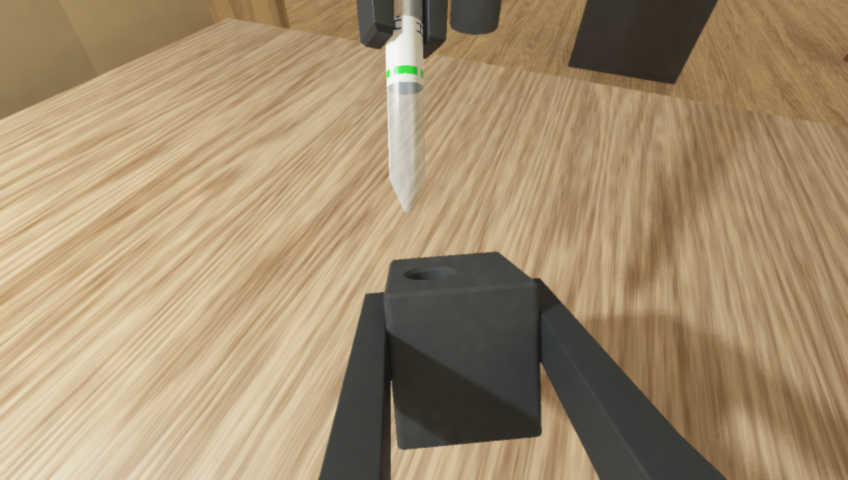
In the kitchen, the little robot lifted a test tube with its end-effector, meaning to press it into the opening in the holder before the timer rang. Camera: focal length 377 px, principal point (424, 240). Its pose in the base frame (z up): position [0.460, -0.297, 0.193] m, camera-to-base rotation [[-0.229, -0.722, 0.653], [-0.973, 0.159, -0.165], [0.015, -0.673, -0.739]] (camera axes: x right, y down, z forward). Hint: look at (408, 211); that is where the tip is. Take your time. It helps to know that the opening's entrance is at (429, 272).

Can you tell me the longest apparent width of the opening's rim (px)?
45
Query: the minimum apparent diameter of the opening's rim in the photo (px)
11
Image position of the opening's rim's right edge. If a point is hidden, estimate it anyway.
(452, 271)
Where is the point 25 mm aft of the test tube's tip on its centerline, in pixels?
(406, 132)
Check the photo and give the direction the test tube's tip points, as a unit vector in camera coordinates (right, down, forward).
[0.02, 1.00, 0.04]
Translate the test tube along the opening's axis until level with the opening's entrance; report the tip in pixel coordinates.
(412, 262)
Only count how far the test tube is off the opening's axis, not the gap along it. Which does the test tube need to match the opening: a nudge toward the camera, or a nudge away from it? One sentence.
It needs a nudge toward the camera.
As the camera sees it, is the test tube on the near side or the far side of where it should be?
the far side
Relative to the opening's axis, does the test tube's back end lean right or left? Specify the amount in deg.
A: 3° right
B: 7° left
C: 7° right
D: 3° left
A
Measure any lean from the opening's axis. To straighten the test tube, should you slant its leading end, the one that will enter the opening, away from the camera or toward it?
away
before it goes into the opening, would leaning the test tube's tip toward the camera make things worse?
yes
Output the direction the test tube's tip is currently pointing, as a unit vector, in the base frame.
[-0.70, 0.13, -0.70]
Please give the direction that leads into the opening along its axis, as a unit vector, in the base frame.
[-0.62, 0.06, -0.78]
